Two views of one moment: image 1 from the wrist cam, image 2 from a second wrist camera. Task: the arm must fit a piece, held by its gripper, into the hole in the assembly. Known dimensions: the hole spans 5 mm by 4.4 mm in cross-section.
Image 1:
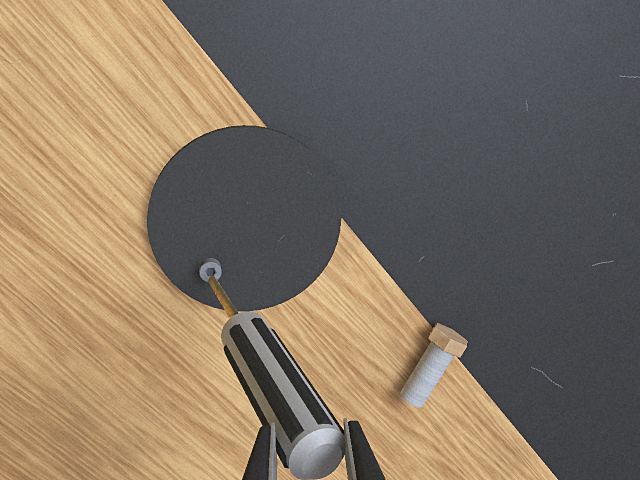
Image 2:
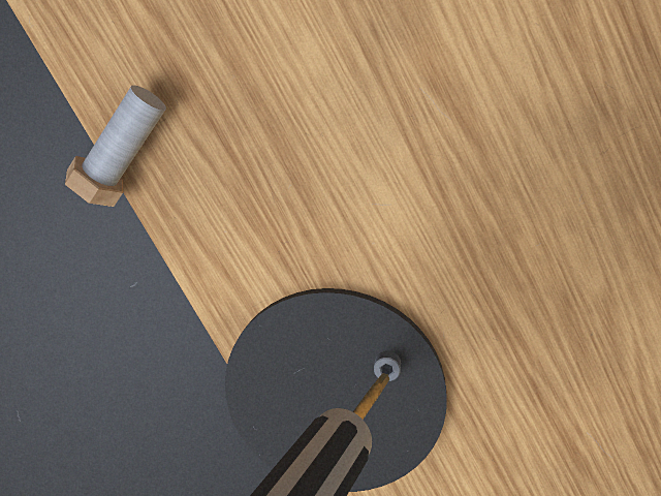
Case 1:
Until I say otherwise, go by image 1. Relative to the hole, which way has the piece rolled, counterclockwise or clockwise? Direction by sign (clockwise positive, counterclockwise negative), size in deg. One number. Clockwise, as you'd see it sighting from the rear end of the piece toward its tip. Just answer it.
-10
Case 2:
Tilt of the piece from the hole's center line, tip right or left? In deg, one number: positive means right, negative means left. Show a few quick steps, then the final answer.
Tip at (212, 279)
50 mm back along its center line: (244, 333)
If it were straight, that would be at (217, 330)
The difference has a component of 27.6 px right
At about 2.6 px/mm, that's 27.6 / 2.6 = 10.6 mm
Its rear end leans asin(10.6 / 50) = 12° that way, so its tip points left
So: -12
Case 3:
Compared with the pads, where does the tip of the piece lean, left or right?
left
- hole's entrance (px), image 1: (210, 272)
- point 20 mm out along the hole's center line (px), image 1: (212, 289)
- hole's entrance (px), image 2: (386, 369)
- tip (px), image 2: (384, 377)
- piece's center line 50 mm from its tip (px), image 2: (341, 438)
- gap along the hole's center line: 7.3 mm
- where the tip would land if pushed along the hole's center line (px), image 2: (386, 368)
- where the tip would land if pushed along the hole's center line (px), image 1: (211, 273)
